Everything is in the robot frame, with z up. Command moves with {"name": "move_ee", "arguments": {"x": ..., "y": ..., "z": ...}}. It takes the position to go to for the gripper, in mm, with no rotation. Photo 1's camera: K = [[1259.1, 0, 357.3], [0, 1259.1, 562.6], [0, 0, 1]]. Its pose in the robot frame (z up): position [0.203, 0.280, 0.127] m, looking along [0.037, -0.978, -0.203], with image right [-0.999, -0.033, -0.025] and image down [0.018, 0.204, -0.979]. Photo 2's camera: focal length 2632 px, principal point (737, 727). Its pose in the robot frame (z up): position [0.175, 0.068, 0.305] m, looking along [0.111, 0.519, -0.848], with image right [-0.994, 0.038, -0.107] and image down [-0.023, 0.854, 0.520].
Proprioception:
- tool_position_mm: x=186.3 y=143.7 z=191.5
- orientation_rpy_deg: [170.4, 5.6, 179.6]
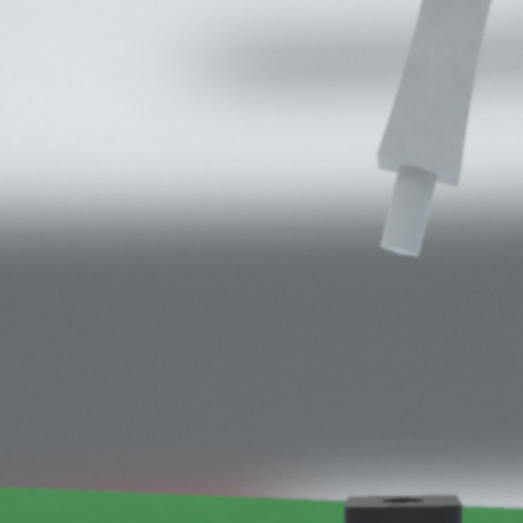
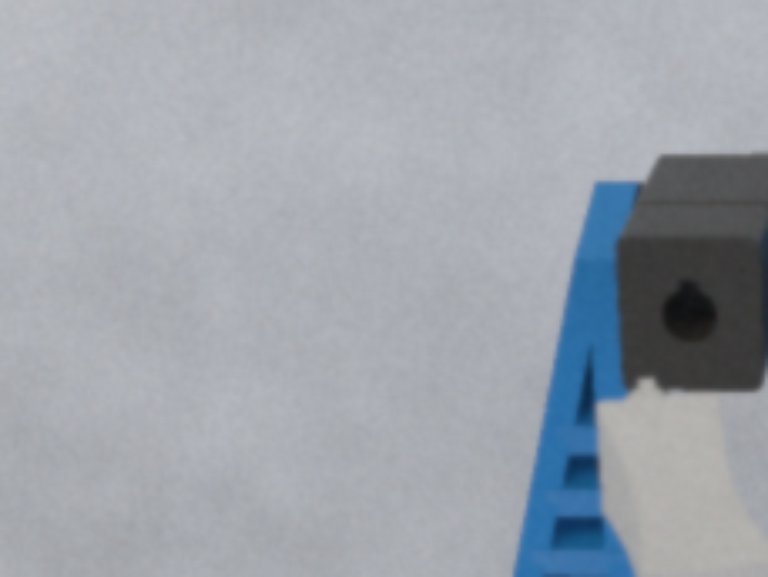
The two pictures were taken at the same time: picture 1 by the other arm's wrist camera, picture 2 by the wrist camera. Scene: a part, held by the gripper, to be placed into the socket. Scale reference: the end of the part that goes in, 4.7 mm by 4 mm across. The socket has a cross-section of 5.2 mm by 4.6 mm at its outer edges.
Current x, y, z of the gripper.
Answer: x=186.3 y=143.7 z=191.5

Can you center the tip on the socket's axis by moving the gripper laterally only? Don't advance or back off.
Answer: {"name": "move_ee", "arguments": {"x": 186.3, "y": 144.9, "z": 191.6}}

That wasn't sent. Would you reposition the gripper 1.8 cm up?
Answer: {"name": "move_ee", "arguments": {"x": 186.3, "y": 143.7, "z": 209.5}}
